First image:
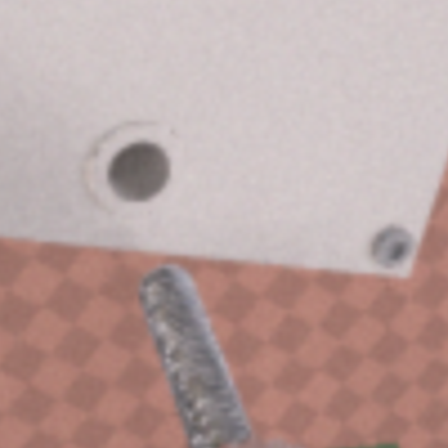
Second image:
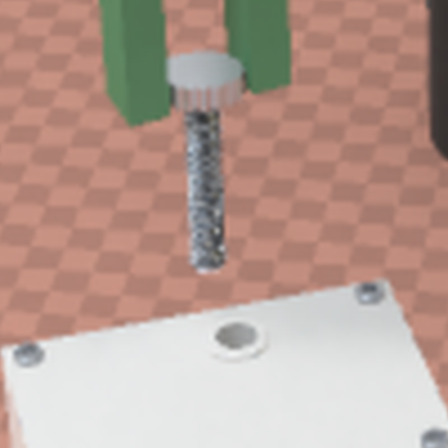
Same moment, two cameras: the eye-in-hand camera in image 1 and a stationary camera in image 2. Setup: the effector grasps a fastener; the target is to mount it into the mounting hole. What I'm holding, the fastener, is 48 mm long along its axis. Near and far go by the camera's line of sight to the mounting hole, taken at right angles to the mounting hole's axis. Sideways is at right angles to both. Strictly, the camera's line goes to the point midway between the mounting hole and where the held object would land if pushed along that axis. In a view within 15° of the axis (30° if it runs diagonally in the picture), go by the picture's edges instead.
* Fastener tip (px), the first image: (164, 287)
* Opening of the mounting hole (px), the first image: (139, 172)
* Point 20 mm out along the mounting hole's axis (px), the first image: (182, 234)
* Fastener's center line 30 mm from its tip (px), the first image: (216, 429)
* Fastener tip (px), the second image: (208, 264)
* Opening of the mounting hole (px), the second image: (236, 335)
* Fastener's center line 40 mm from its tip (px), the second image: (202, 102)
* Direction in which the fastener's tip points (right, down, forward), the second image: [0.01, 0.91, 0.41]
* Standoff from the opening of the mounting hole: 12.1 mm
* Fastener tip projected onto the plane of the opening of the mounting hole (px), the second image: (211, 307)
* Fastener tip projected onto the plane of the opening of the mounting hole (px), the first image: (140, 247)

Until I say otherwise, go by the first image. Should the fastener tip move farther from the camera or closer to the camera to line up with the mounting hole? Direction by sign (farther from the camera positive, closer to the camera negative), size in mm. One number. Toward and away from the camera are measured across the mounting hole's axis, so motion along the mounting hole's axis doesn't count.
-10.6

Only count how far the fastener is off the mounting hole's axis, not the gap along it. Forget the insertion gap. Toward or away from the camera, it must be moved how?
Toward the camera

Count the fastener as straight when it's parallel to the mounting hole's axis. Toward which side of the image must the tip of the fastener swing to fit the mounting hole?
Left

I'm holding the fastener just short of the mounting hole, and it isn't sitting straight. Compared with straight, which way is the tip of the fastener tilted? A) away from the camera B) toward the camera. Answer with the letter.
B

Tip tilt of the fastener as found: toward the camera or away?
As found, the tip is tilted 3° toward the camera.

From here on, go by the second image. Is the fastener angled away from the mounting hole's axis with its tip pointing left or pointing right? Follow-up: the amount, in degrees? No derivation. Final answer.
Left, 1°
